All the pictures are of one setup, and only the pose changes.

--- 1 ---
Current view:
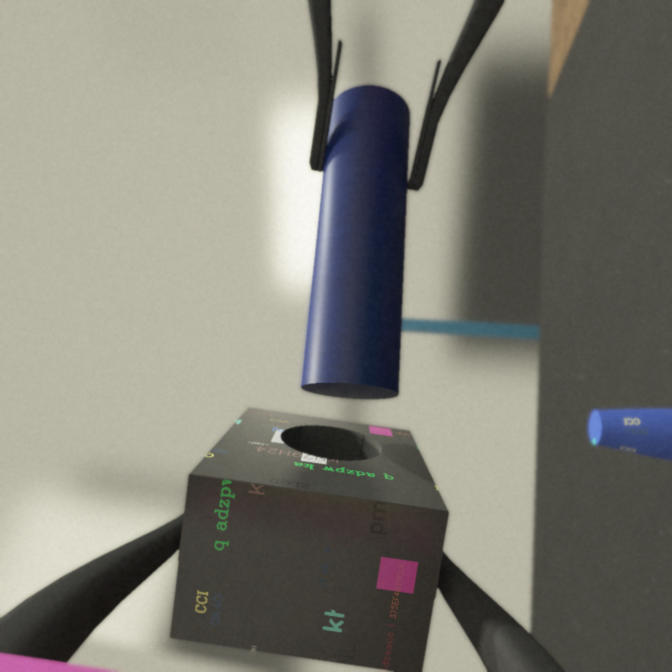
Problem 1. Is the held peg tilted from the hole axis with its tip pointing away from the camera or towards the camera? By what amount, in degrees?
21° towards

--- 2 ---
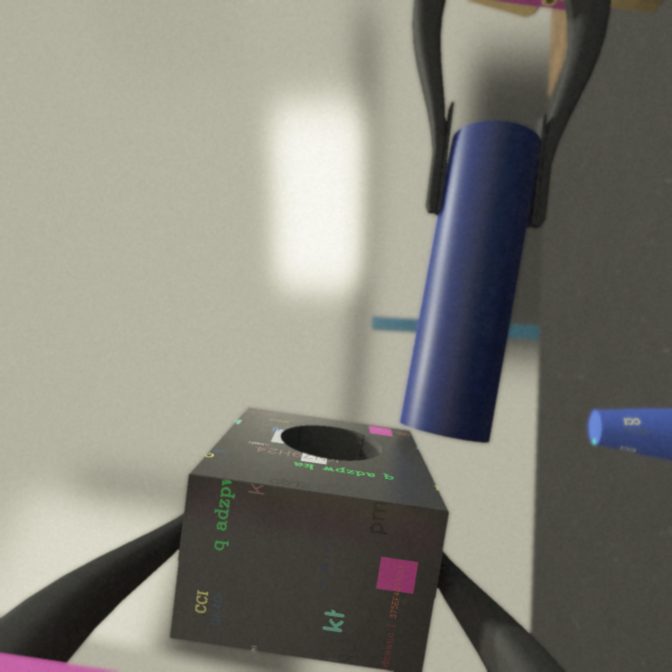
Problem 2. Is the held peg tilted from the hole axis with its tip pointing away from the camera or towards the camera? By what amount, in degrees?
8° towards

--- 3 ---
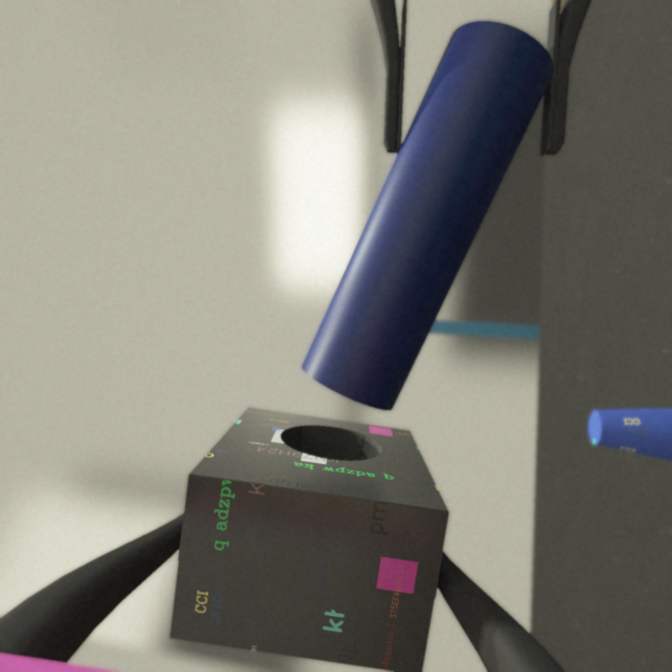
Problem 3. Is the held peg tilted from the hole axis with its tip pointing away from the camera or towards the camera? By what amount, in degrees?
0°
